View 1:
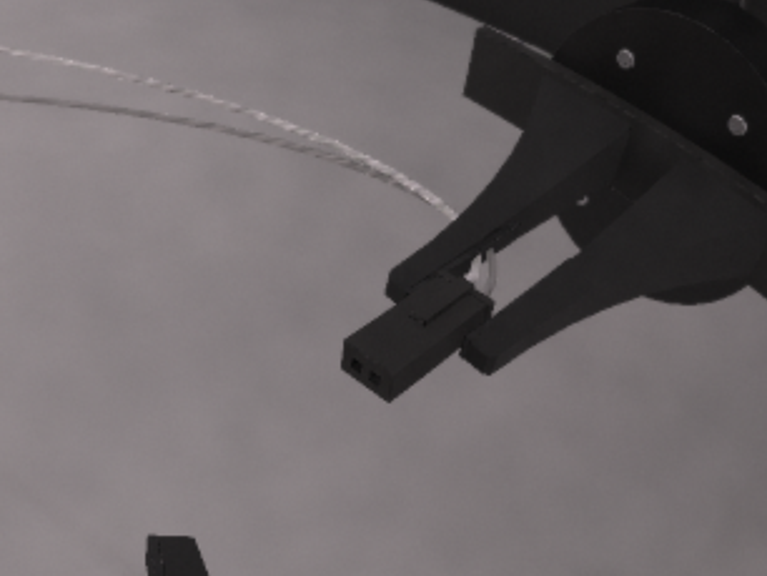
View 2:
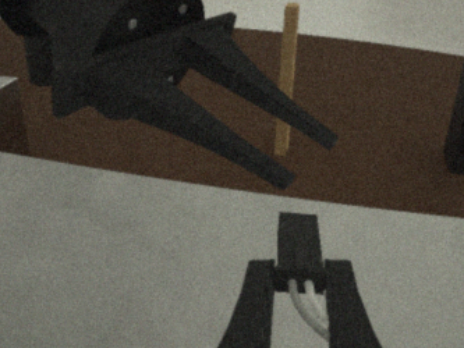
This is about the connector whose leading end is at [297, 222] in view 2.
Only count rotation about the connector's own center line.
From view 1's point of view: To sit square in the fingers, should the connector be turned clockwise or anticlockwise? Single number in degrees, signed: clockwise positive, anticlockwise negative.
+6
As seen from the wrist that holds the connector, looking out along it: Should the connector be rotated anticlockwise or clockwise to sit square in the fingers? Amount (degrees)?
6 degrees anticlockwise
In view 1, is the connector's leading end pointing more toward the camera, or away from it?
Toward
